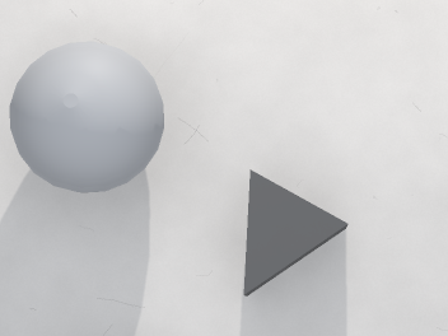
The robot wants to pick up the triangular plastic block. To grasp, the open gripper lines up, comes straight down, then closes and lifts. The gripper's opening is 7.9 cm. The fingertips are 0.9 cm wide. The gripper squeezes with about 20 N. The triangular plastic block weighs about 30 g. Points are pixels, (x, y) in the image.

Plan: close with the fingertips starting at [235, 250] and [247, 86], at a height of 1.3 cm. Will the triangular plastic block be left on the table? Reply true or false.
true
